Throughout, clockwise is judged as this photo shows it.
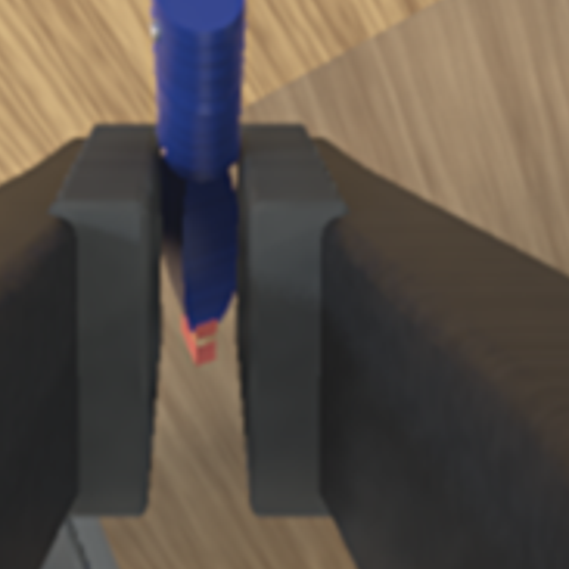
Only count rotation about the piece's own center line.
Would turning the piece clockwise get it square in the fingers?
yes
